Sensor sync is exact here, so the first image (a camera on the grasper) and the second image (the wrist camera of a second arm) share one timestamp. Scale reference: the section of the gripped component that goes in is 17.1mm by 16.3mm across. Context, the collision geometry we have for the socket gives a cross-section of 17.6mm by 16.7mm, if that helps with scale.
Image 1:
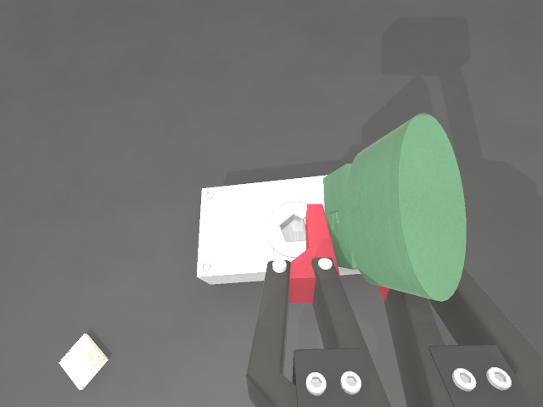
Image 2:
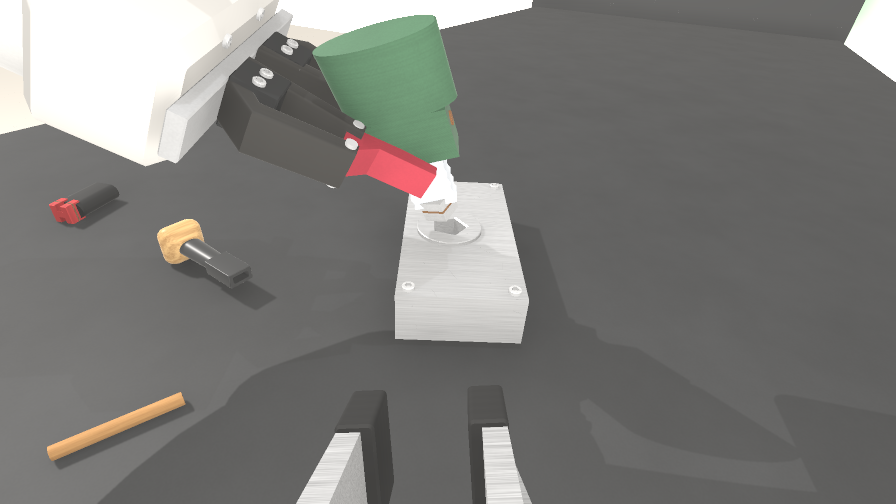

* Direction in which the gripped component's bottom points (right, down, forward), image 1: [-0.17, 0.13, 0.98]
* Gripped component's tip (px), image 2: [440, 210]
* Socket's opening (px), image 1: [294, 227]
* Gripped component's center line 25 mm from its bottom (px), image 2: [426, 173]
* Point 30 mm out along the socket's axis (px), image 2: [452, 173]

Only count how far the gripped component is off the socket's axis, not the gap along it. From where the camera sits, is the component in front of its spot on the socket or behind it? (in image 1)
in front

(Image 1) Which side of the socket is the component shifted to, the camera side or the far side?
The camera side, 5 mm.
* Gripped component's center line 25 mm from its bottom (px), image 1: [332, 222]
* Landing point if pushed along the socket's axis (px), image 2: [439, 236]

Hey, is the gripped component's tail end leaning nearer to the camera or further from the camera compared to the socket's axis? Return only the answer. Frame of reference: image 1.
Nearer
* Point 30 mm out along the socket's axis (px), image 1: [290, 207]
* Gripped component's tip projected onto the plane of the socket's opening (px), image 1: [315, 234]

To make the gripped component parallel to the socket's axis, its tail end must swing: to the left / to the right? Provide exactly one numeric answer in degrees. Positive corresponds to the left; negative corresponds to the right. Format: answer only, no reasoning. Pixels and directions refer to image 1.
+16

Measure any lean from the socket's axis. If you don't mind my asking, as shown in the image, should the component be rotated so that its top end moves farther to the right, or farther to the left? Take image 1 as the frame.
Its top end should move 16° farther to the left.
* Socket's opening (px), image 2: [449, 225]
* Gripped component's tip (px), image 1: [315, 225]
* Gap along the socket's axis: 15 mm

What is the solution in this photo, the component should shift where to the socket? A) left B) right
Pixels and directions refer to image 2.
B

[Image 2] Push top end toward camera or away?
away

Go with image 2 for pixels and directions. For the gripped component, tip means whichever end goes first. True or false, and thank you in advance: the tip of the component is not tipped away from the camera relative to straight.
False
